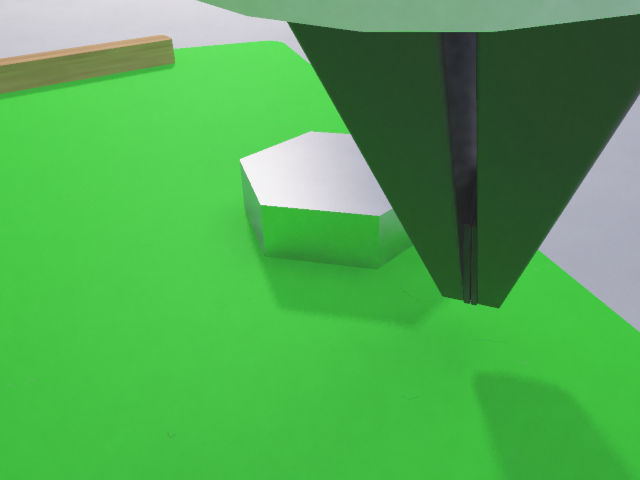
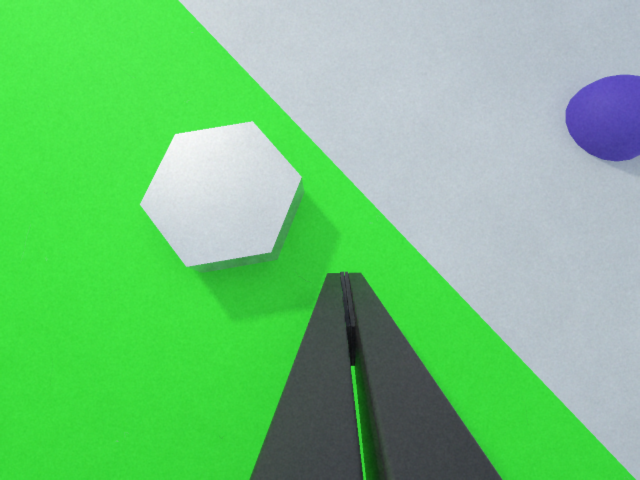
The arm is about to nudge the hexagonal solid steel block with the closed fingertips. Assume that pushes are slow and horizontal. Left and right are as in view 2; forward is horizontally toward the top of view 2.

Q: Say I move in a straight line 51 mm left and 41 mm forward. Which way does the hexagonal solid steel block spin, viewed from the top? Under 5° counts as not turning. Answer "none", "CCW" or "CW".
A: none

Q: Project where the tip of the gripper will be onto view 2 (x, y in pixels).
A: (232, 199)

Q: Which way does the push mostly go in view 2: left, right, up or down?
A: left

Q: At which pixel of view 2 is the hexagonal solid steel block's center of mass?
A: (227, 197)

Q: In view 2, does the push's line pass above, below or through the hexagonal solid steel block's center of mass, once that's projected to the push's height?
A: Through it

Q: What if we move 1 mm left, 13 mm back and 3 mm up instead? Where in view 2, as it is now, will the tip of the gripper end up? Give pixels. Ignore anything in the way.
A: (341, 317)
